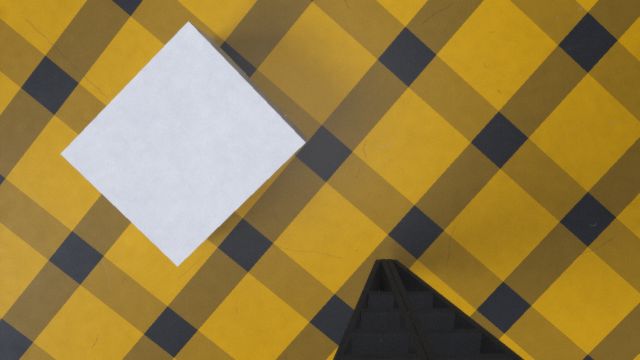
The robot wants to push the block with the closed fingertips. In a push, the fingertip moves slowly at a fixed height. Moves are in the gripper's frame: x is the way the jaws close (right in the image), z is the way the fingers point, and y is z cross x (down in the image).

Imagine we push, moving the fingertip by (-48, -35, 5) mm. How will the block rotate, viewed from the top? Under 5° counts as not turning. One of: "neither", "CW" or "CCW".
neither

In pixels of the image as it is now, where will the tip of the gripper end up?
(227, 161)

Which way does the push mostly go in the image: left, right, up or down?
left

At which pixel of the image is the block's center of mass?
(195, 145)

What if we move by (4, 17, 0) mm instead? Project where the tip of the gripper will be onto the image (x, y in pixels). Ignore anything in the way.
(397, 321)
